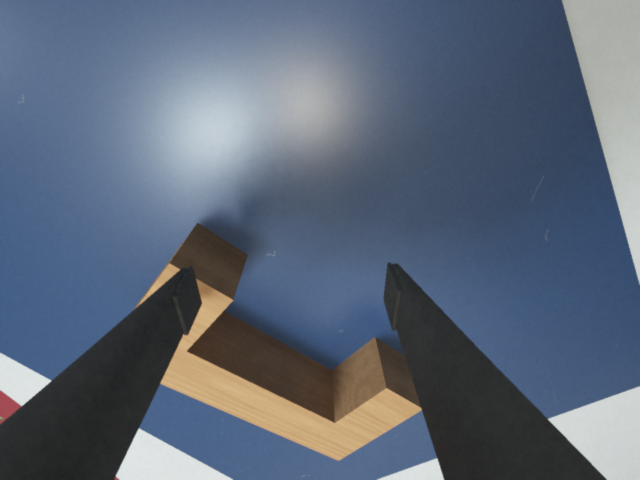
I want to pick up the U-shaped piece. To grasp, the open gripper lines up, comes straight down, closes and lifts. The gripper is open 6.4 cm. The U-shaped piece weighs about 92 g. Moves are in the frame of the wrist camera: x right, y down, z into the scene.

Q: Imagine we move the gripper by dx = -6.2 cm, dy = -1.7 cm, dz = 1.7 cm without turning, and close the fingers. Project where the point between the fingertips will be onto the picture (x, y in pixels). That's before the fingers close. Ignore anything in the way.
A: (138, 234)

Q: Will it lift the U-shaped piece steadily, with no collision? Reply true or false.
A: false

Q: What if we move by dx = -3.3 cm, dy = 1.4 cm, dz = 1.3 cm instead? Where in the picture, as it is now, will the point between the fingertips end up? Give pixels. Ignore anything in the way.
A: (208, 314)

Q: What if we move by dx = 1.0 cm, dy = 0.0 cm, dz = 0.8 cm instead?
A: (322, 280)

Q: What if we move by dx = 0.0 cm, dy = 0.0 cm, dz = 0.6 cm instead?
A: (293, 281)
